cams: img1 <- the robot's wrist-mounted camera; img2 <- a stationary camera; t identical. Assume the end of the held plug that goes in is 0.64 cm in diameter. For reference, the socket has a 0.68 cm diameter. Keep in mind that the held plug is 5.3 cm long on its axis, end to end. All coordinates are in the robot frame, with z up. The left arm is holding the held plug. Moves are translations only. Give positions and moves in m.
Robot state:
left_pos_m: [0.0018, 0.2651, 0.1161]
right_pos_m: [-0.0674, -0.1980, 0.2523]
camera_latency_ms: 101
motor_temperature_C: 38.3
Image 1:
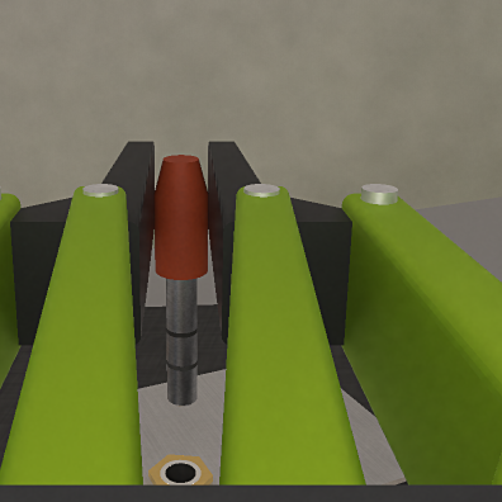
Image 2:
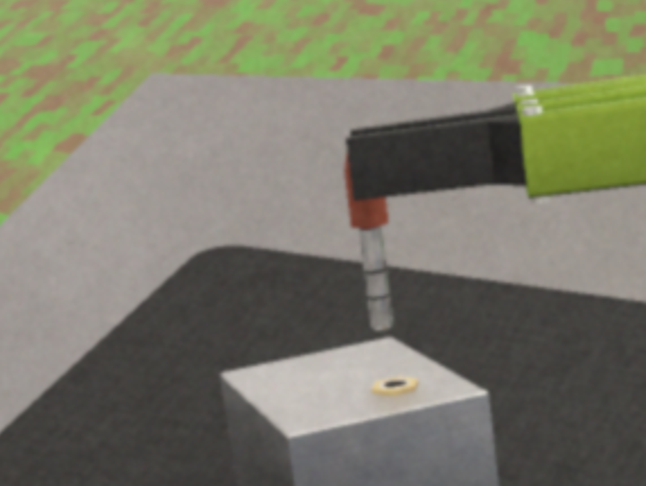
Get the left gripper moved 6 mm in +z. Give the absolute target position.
[0.0018, 0.2651, 0.1221]
